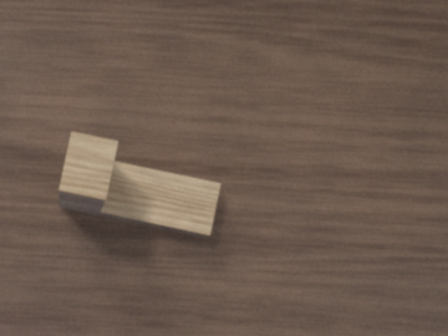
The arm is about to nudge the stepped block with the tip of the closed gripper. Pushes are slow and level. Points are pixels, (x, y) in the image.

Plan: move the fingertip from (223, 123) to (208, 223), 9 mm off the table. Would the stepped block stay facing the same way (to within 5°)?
No.
